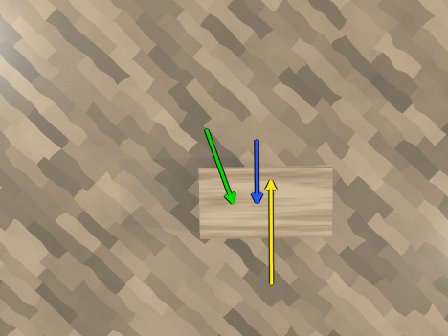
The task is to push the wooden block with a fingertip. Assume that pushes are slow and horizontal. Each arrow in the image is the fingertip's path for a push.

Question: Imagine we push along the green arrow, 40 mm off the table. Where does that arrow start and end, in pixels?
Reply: From (206, 130) to (232, 202)

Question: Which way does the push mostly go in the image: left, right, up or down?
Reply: down

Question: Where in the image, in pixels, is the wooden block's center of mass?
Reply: (260, 203)

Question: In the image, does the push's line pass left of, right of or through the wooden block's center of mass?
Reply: Left of it

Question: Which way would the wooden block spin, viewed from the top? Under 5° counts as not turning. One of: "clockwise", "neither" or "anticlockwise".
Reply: anticlockwise
